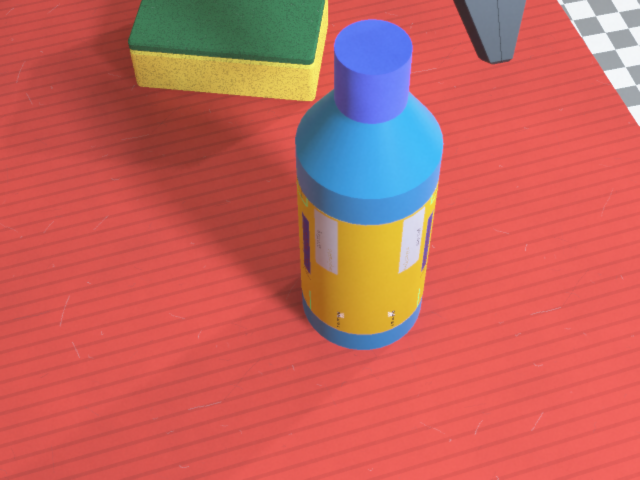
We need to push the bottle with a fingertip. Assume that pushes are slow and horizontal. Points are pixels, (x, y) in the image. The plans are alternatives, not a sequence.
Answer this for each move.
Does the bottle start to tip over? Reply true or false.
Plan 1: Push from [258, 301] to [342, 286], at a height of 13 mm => false
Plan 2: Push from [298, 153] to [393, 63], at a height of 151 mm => true
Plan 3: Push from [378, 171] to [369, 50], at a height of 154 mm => true
